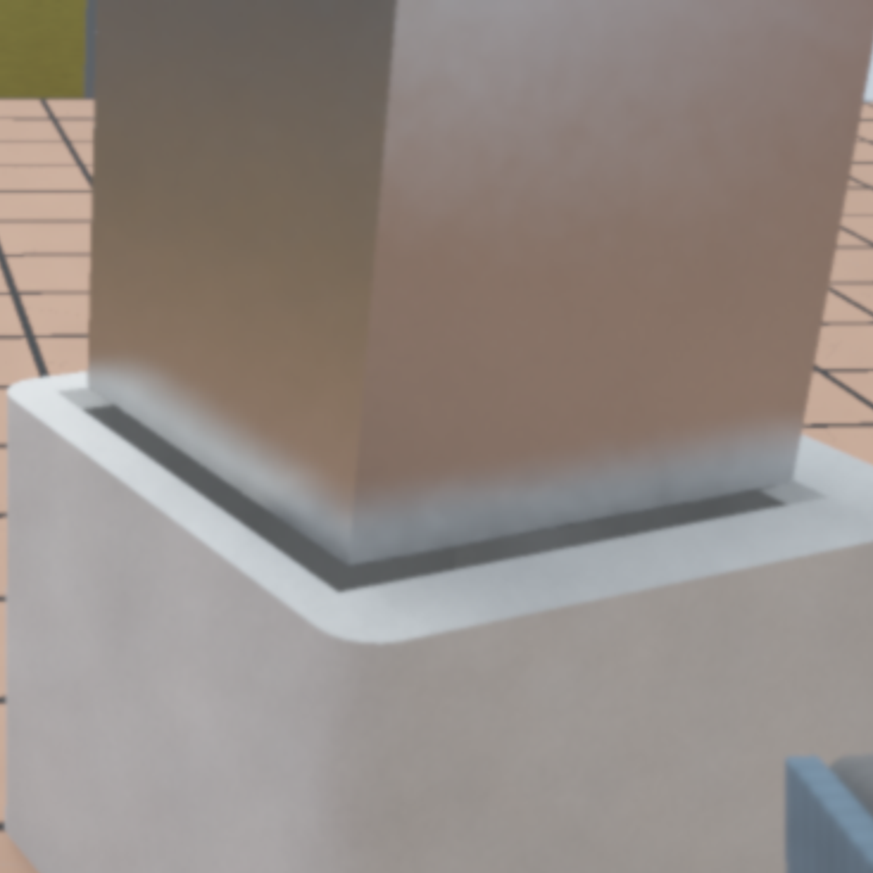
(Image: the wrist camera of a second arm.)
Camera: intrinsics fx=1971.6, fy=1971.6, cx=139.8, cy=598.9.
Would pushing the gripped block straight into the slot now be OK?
Yes. It's lined up and straight, so slide it straight in.
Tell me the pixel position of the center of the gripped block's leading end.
[422, 435]
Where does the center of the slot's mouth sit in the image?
[422, 441]
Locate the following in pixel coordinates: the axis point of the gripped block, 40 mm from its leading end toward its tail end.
[457, 87]
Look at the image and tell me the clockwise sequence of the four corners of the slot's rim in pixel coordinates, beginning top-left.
[76, 394], [478, 340], [802, 493], [344, 581]
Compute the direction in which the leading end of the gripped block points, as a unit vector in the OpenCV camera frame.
[-0.03, 0.91, 0.42]
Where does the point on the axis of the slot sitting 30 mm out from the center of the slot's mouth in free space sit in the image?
[447, 186]
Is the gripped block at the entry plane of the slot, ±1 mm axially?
Yes
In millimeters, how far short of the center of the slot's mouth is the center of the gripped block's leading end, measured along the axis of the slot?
0.8 mm
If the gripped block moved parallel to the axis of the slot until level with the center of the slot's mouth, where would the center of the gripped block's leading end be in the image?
[422, 441]
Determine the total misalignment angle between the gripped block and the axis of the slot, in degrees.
0°
